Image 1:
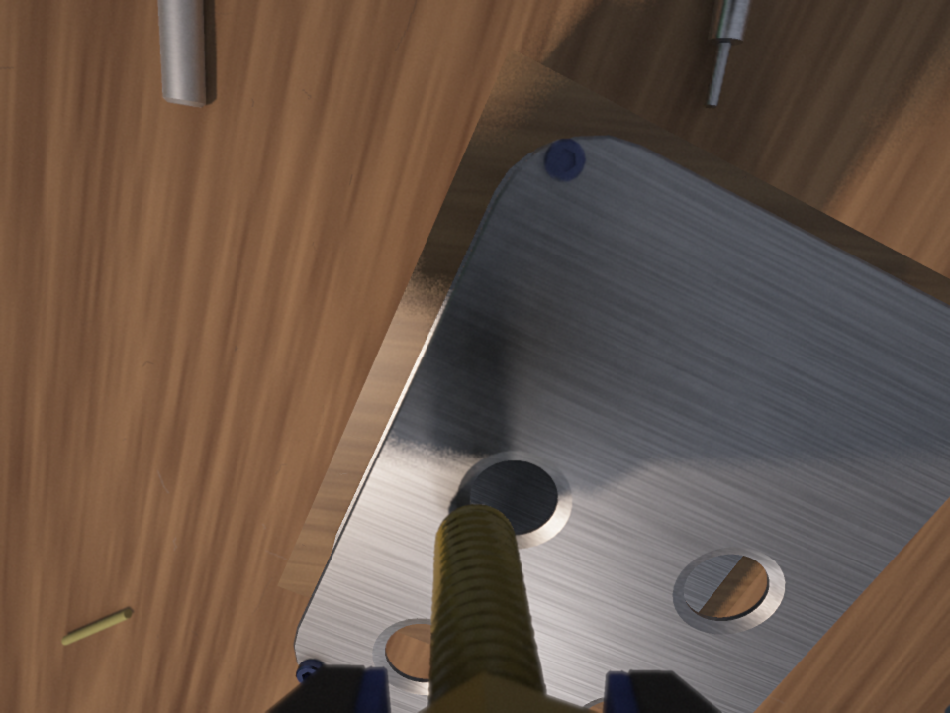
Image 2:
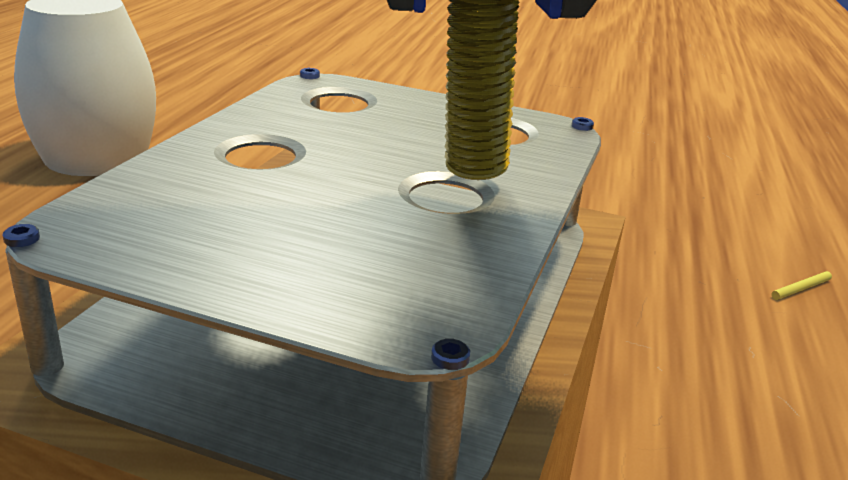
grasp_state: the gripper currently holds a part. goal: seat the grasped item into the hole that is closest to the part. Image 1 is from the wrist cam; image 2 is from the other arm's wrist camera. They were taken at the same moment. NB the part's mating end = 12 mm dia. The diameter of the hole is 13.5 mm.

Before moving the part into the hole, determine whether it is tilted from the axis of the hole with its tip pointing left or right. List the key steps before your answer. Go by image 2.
Tip at (476, 165)
20 mm back along its center line: (481, 61)
If it were straight, that would be at (488, 57)
The difference has a component of 7.3 px left
At about 5.9 px/mm, that's 7.3 / 5.9 = 1.2 mm
Its back end leans asin(1.2 / 20) = 3° that way, so its tip points right
=> Right
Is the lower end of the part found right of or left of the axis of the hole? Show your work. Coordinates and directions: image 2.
Tip at (476, 165), hole at (446, 191)
Gap along the axis ≈ 3.6 mm
Pushed straight in, it lands at (475, 183)
Its miss has a component of 27.6 px right
Scale that way ≈ 5.49 px/mm
Offset = 27.6 / 5.49 = 5.0 mm
=> Right
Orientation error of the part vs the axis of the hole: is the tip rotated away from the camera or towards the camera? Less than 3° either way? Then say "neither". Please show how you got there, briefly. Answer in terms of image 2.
Tip at (476, 165)
20 mm back along its center line: (481, 61)
If it were straight, that would be at (488, 57)
The difference has a component of 3.3 px towards the camera
At about 1.65 px/mm, that's 3.3 / 1.65 = 2.0 mm
Its back end leans asin(2.0 / 20) = 6° that way, so its tip points away from the camera
=> Away
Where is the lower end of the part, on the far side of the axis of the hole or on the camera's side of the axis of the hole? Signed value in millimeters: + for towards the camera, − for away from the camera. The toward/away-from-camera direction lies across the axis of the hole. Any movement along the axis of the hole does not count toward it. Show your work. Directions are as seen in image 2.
Image 2: tip at (476, 165), hole at (446, 191)
Image 1: tip at (475, 538), hole at (514, 501)
Let g be the gap along the axis, d the offset away from image 2's camera, and s the offset to the right in image 2
s ≈ 5.0 mm
In image 2 it looks 5.3 mm out along the axis: 0.9 g + 0.43 d - 0.01 s = 5.3
In image 1 it looks 4.9 mm out along the axis: 0.58 g + 0.79 d - 0.2 s = 4.9
Solving: g = 3.7 mm, d = 4.8 mm
=> -4.8
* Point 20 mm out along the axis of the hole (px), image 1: (520, 606)
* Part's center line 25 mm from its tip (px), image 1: (486, 684)
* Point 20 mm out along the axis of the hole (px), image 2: (456, 84)
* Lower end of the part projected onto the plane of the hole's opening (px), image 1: (476, 522)
